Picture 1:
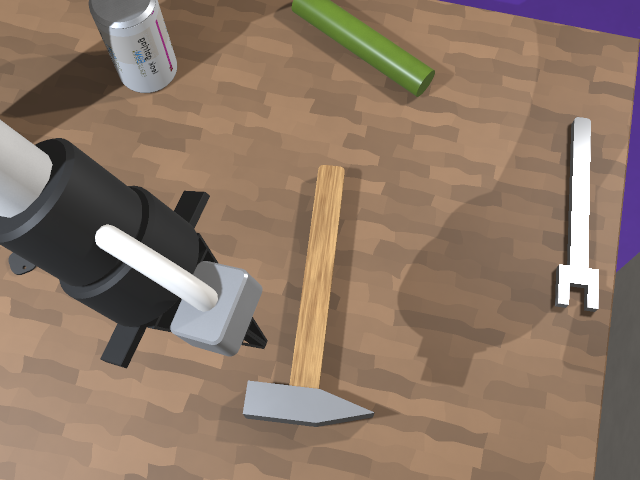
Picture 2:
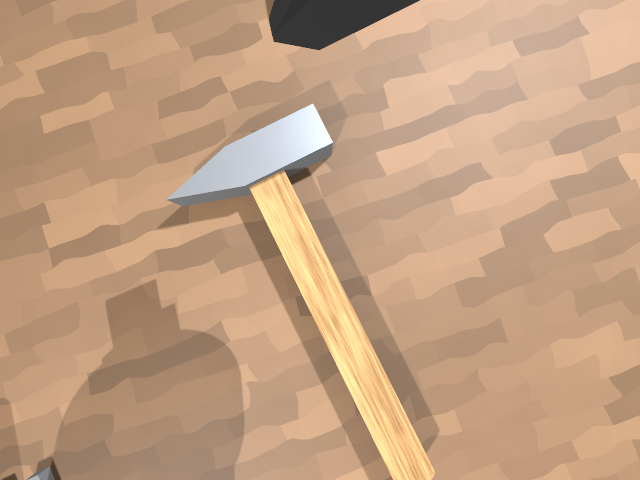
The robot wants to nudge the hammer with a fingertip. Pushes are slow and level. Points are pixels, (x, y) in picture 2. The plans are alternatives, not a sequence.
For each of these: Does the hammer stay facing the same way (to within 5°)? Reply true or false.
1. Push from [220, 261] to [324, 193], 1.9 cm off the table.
false
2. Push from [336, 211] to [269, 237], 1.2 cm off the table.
false
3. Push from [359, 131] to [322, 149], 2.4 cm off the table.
true
